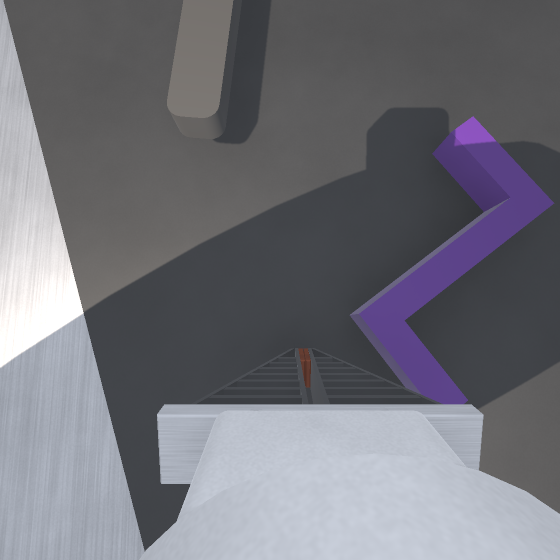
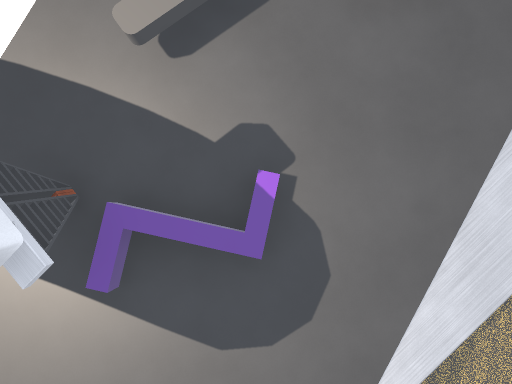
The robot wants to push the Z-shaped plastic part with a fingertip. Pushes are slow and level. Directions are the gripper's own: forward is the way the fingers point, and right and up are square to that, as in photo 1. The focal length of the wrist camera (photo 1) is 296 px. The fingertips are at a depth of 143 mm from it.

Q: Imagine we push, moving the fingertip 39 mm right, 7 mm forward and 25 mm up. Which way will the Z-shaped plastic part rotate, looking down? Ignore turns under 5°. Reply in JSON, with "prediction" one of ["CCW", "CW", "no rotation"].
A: {"prediction": "no rotation"}

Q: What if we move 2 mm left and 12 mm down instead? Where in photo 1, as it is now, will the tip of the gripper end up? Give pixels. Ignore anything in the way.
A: (299, 384)
